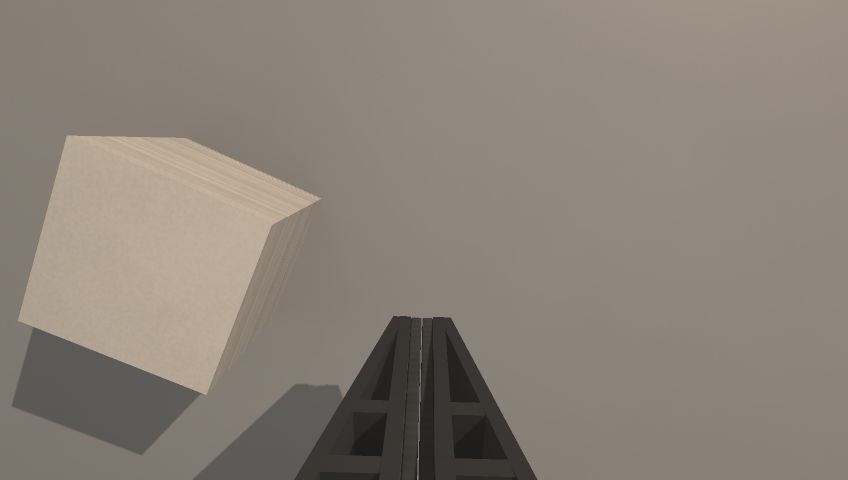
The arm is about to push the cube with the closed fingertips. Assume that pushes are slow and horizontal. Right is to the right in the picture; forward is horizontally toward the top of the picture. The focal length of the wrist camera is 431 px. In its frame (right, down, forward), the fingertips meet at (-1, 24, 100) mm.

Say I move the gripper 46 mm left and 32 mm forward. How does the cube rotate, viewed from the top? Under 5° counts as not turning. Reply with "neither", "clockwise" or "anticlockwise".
anticlockwise
